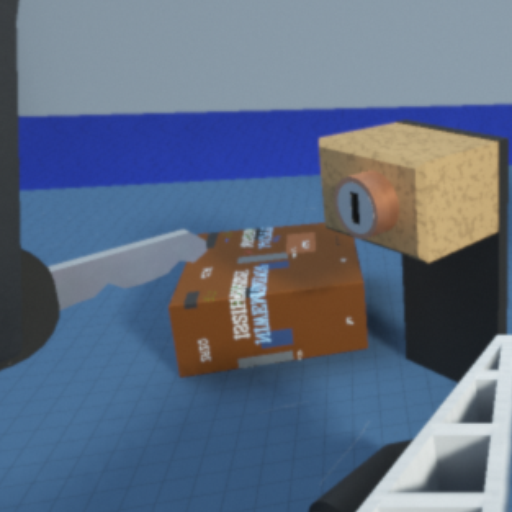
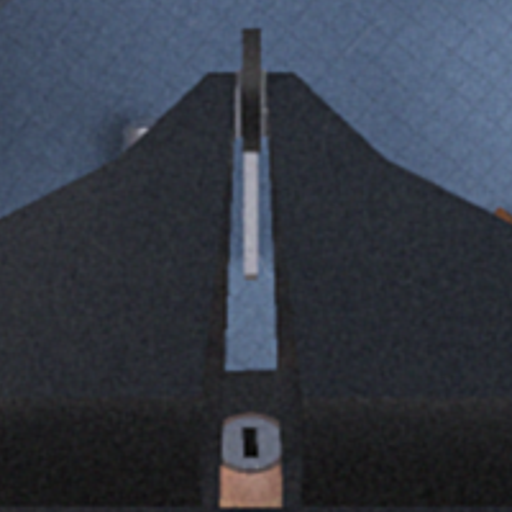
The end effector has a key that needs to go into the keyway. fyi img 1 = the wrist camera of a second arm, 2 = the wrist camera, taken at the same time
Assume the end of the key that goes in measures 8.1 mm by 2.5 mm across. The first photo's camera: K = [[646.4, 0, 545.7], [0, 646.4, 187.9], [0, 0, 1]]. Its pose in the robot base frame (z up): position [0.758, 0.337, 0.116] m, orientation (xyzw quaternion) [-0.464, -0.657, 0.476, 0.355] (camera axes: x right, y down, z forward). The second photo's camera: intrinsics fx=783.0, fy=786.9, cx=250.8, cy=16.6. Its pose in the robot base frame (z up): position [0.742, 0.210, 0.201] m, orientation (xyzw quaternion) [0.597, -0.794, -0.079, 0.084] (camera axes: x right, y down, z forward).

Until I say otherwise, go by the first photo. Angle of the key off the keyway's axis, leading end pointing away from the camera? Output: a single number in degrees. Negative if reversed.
0
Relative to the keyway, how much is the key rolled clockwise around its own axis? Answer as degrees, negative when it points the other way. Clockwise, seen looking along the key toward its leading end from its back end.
2
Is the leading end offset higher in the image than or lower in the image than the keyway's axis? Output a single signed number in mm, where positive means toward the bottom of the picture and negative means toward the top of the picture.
-2.5
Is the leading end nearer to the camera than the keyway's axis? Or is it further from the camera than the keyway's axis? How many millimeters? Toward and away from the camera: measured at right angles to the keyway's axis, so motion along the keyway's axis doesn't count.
1.1 mm nearer
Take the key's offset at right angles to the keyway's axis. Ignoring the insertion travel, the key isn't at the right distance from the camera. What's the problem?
It's too close to the camera.
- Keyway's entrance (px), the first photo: (355, 208)
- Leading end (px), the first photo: (203, 244)
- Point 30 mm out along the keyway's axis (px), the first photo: (250, 241)
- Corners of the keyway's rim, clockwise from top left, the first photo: (350, 191), (358, 193), (360, 225), (352, 222)
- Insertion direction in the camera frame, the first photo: [0.57, -0.23, 0.79]
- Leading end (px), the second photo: (250, 276)
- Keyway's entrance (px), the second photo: (250, 442)
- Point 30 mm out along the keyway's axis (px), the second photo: (250, 316)
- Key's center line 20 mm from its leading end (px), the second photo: (250, 181)
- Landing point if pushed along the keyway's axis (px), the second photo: (250, 452)
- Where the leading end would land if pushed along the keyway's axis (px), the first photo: (354, 198)
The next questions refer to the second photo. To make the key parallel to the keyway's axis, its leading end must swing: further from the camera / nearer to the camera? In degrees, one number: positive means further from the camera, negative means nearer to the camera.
0
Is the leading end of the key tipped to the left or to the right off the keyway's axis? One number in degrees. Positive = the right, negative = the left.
0
